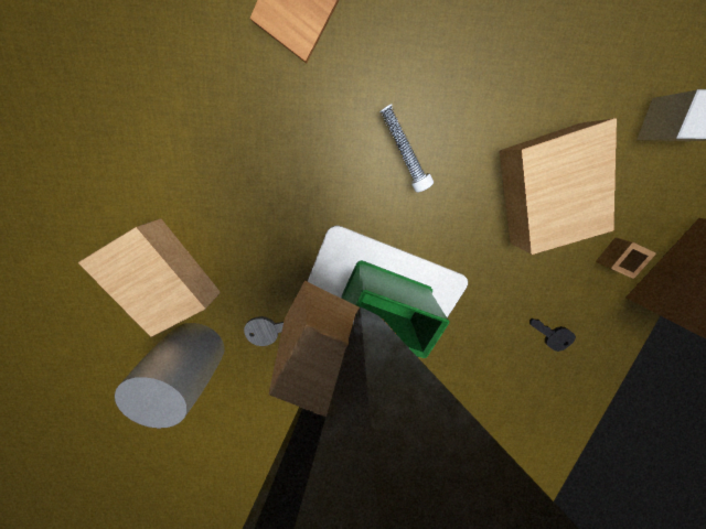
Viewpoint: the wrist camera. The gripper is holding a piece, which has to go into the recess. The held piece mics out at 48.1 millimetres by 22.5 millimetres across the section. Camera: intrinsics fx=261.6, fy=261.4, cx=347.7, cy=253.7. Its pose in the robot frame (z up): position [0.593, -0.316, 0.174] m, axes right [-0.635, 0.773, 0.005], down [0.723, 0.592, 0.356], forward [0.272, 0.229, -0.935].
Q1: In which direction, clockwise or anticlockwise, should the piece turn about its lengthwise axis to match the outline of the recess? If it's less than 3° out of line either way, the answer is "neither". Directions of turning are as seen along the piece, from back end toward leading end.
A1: Anticlockwise
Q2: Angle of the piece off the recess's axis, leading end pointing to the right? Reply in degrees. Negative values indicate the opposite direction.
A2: -11
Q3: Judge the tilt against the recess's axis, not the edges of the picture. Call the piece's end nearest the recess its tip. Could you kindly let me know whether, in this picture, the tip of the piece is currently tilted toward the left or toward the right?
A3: The tip is tilted toward the left.
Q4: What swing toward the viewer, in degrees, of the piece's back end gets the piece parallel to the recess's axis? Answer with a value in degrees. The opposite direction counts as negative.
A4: -14
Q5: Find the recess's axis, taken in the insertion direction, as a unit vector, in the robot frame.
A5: [0.00, 0.00, -1.00]
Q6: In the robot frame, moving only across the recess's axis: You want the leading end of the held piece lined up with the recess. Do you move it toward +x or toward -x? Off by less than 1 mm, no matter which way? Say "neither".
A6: -x
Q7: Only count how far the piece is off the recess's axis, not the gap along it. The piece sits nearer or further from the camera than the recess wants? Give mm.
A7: Nearer, 17.6 mm.
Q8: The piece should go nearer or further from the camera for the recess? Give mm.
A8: Further, 17.6 mm.
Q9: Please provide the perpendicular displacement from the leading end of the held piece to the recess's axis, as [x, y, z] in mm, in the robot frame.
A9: [-12.5, 35.9, 0.0]
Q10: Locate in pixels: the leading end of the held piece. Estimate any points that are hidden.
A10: [335, 318]
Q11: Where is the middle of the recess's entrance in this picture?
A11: [396, 326]
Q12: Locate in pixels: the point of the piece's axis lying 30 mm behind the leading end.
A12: [343, 342]
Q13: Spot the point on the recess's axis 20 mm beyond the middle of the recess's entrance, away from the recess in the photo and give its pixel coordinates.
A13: [403, 349]
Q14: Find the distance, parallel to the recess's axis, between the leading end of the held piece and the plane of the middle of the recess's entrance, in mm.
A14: 10.7 mm
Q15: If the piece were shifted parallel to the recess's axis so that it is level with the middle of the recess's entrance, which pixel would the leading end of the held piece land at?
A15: [335, 307]
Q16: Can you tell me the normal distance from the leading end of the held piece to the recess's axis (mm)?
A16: 38.0 mm
